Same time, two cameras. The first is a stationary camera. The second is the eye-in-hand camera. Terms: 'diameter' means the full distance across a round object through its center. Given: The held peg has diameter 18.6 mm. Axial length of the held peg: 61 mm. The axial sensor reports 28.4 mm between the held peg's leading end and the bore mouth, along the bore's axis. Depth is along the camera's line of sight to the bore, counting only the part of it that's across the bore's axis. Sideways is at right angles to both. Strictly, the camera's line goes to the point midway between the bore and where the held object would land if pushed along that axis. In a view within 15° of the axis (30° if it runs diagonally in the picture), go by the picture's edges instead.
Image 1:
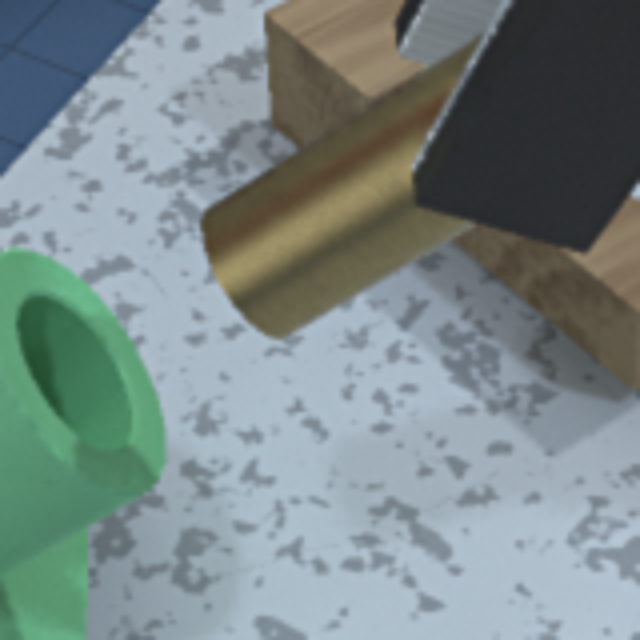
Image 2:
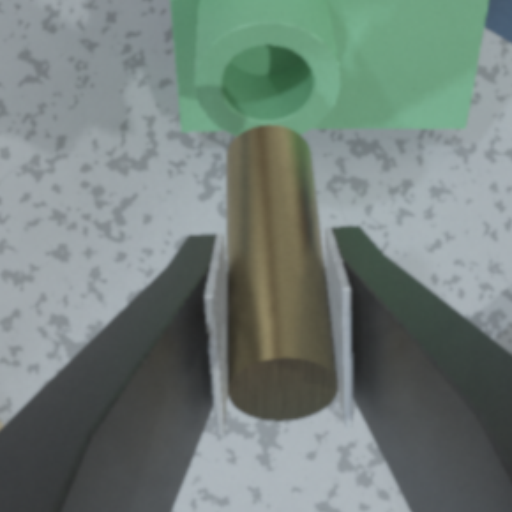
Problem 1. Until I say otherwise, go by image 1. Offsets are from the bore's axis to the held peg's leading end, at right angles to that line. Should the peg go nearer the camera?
No
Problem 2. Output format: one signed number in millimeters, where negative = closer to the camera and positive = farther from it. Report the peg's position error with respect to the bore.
-0.7
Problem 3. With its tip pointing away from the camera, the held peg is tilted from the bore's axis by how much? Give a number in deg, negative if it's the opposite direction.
0
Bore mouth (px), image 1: [78, 371]
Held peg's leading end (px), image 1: [248, 272]
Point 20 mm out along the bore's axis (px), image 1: [197, 298]
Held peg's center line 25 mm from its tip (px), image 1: [408, 174]
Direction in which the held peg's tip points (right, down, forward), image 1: [-0.82, 0.37, 0.44]
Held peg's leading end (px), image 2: [268, 159]
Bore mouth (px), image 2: [267, 85]
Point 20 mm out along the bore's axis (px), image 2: [271, 135]
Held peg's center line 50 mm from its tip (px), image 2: [280, 341]
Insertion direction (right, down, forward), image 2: [0.00, -0.77, 0.64]
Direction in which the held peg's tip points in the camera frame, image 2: [-0.01, -0.77, 0.64]
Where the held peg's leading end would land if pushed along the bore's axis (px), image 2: [264, 85]
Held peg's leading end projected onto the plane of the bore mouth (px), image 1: [78, 376]
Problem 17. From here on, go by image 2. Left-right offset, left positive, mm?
0.9 mm
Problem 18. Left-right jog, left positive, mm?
-0.9 mm
